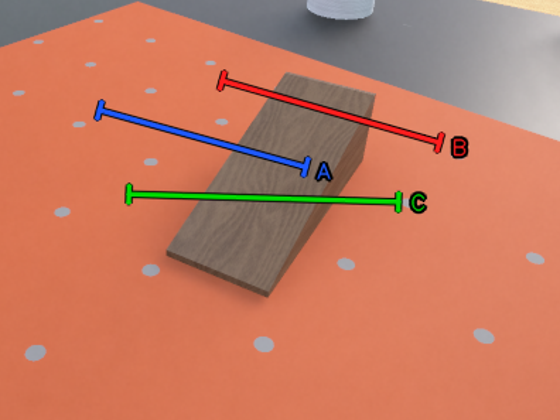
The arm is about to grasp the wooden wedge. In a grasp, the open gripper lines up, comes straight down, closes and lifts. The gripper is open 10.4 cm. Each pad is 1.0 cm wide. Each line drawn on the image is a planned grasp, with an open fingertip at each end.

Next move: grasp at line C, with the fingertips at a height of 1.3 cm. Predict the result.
It slips out of the fingers as they lift.
